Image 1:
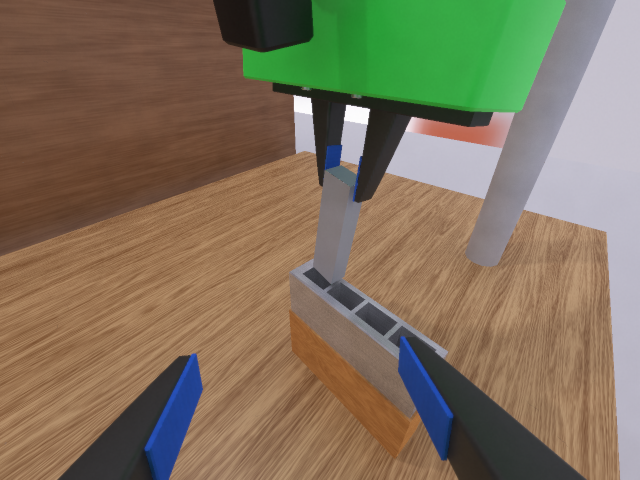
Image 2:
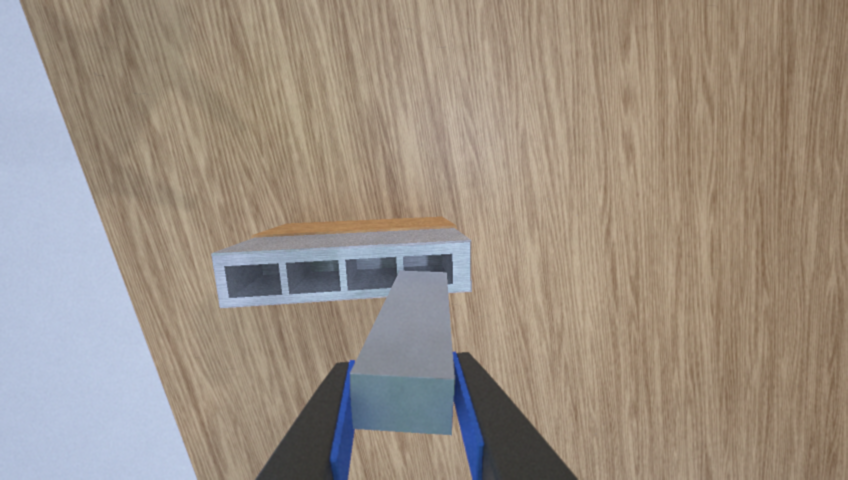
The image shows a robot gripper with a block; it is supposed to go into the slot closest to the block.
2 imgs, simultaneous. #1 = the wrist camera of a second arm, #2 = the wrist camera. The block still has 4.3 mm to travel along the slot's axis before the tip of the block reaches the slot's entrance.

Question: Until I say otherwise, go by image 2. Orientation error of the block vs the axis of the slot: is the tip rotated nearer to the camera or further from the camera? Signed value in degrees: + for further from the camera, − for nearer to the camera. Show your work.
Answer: Tip at [422, 285]
50 mm back along its center line: [414, 332]
If it were straight, that would be at [436, 332]
The difference has a component of 6.5 px nearer to the camera
At about 2.84 px/mm, that's 6.5 / 2.84 = 2.3 mm
Its back end leans asin(2.3 / 50) = 3° that way, so its tip points further from the camera
=> 3

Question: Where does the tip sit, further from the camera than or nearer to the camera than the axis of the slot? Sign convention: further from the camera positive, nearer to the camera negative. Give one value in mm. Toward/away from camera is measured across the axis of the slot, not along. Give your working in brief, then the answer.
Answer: Image 2: tip at [422, 285], slot at [428, 270]
Image 1: tip at [328, 271], slot at [319, 276]
Let g be the gap along the axis, d the offset away from image 2's camera, and s the offset to the right in image 2
s ≈ -4.9 mm
In image 2 it looks 5.6 mm out along the axis: 0.28 g + 0.96 d + 0.05 s = 5.6
In image 1 it looks 4.3 mm out along the axis: 0.74 g + 0.58 d + 0.34 s = 4.3
Solving: g = 4.3 mm, d = 4.8 mm
=> 4.8

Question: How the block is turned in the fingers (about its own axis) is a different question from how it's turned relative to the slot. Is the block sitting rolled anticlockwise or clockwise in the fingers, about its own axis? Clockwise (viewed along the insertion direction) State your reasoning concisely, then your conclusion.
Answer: Across its tip, its midline runs from [399, 284] to [446, 286]
Square in the fingers, that would run from [399, 285] to [446, 284]
So it's rolled about 4° clockwise
=> Clockwise

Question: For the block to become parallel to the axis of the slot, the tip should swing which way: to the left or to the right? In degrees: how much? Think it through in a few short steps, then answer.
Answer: Tip at [422, 285]
50 mm back along its center line: [414, 332]
If it were straight, that would be at [436, 332]
The difference has a component of 20.8 px to the left
At about 3.07 px/mm, that's 20.8 / 3.07 = 6.8 mm
Its back end leans asin(6.8 / 50) = 8° that way, so its tip points to the right
=> Left, 8°

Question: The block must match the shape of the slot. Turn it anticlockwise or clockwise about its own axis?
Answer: Anticlockwise

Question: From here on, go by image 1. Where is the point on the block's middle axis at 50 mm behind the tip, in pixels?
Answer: [337, 221]

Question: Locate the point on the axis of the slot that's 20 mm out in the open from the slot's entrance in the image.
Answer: [320, 257]

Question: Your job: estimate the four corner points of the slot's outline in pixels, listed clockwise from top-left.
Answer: [302, 273], [316, 265], [337, 280], [323, 289]

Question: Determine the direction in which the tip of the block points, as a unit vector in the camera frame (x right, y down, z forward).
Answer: [-0.10, 0.75, 0.65]

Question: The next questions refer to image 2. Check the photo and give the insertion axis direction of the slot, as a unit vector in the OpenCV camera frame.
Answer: [-0.09, -0.17, 0.98]

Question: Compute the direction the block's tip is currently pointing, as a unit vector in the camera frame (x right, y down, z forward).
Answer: [0.05, -0.17, 0.98]

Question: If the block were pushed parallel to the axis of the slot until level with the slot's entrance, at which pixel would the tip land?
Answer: [422, 282]

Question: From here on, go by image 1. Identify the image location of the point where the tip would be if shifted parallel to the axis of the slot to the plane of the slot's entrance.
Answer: [328, 275]

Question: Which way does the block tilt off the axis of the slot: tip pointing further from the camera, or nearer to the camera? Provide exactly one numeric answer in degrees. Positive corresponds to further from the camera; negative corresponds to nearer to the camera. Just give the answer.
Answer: 6

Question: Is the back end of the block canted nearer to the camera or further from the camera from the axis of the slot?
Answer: Nearer
